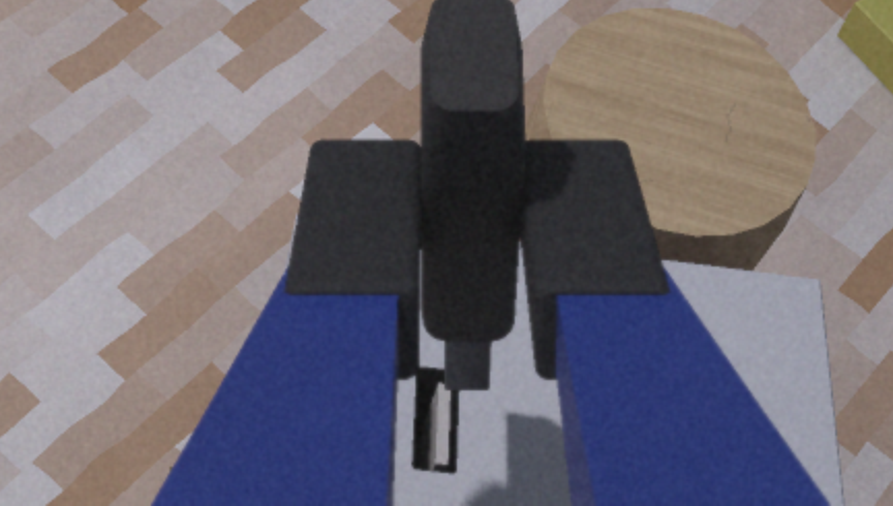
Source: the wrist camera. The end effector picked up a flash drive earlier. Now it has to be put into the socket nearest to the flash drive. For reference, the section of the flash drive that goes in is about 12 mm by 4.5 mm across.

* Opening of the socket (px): x=436, y=419
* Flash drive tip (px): x=466, y=338
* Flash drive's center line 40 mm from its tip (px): x=472, y=100
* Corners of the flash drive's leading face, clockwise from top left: x=443, y=287, x=487, y=287, x=489, y=391, x=444, y=391
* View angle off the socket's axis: 29°
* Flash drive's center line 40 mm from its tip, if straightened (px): x=553, y=107
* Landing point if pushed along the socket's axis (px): x=435, y=419

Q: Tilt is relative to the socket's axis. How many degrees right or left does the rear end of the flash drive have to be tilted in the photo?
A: 10° right.

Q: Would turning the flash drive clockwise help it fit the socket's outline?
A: Yes.

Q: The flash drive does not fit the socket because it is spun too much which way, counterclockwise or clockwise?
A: counterclockwise

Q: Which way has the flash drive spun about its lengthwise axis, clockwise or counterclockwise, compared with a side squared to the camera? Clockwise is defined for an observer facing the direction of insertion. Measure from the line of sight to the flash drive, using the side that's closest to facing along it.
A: Counterclockwise
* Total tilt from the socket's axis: 10°
